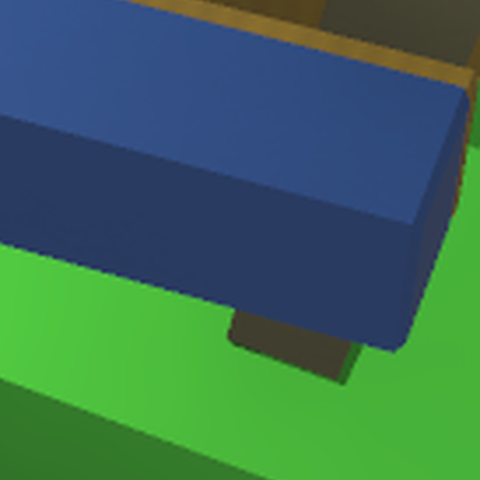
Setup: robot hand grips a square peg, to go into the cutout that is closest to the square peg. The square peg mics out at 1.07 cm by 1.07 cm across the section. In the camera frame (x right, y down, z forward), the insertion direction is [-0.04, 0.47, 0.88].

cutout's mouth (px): (309, 317)
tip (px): (300, 310)
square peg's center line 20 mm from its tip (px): (339, 200)
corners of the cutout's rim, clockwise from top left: (274, 251), (388, 292), (344, 386), (228, 343)
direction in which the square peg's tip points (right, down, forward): [-0.11, 0.34, 0.93]
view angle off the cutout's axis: 35°
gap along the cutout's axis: 1.3 mm
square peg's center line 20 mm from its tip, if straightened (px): (320, 172)
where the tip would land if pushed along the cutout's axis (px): (298, 318)
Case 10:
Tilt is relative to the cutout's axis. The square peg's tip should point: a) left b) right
b
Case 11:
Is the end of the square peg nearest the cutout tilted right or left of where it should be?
left
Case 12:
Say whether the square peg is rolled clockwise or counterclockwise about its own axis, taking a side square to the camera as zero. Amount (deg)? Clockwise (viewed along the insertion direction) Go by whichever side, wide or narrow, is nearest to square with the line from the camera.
clockwise, 1°
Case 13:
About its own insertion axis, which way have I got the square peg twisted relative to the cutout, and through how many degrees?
Counterclockwise, through 4 degrees.
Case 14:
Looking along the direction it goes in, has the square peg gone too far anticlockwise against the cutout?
Yes
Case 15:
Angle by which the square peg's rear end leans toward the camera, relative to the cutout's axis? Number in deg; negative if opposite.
7
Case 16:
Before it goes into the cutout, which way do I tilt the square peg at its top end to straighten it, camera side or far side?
Far side
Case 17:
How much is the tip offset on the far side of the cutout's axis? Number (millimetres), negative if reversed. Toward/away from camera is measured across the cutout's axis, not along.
-0.3
